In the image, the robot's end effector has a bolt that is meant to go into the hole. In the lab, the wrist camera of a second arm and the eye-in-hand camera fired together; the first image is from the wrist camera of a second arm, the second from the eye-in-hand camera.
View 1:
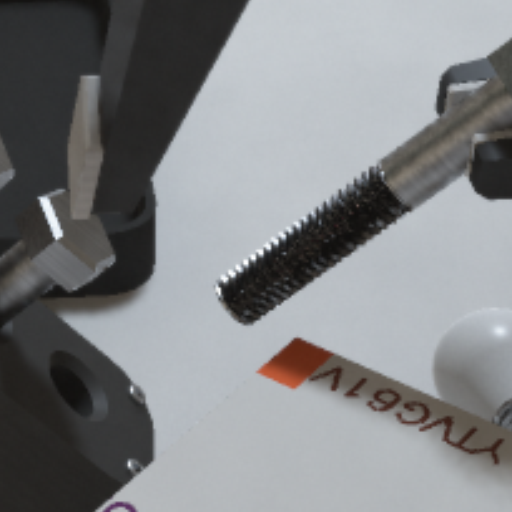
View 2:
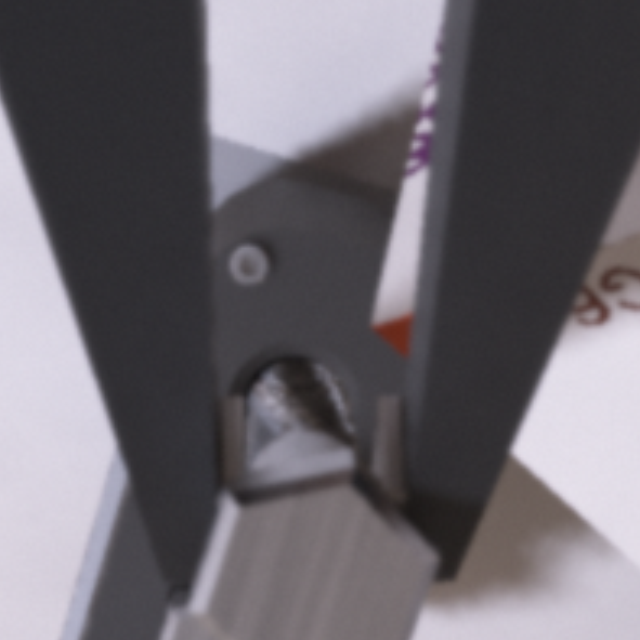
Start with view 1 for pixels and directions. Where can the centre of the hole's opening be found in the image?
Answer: [78, 385]
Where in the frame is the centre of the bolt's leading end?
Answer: [232, 303]
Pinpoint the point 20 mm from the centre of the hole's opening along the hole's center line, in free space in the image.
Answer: [159, 324]
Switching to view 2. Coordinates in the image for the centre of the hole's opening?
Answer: [293, 408]
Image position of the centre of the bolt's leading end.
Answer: [298, 407]
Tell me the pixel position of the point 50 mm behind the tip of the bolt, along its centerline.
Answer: [309, 532]
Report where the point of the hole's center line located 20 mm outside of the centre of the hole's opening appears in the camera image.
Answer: [296, 449]
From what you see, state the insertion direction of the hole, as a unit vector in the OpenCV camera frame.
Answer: [0.00, -0.30, 0.95]
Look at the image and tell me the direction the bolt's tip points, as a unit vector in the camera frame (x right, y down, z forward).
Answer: [0.00, -0.28, 0.96]
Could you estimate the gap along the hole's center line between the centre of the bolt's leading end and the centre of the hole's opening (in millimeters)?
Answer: 31.2 mm
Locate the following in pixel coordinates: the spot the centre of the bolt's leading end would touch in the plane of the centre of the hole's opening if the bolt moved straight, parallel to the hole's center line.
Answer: [293, 348]
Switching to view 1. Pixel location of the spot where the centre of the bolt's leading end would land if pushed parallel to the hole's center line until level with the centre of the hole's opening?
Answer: [104, 398]
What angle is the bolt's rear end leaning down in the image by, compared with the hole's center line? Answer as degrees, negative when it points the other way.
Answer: 1
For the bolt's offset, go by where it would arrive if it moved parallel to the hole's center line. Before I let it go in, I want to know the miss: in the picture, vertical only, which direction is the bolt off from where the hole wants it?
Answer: Down
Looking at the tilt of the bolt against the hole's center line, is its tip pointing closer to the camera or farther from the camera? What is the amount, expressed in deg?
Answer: Closer, 1°
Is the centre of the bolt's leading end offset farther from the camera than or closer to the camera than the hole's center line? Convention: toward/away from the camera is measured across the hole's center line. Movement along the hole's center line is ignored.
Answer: Farther
